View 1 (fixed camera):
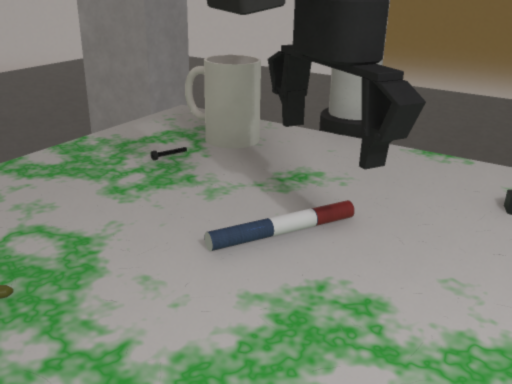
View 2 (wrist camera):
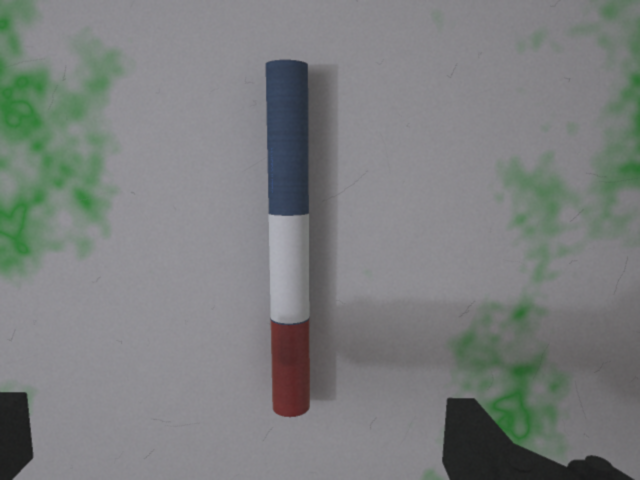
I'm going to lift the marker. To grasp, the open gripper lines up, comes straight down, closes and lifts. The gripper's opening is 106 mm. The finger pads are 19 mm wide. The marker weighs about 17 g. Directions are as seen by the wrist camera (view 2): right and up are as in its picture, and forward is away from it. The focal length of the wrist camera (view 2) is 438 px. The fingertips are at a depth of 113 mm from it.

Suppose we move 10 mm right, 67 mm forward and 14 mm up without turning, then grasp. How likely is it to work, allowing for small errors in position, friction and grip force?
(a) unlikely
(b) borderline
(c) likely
b

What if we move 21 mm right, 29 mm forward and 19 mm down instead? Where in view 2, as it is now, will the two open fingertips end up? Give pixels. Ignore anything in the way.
(156, 445) and (483, 449)

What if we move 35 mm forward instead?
(99, 381) and (415, 386)
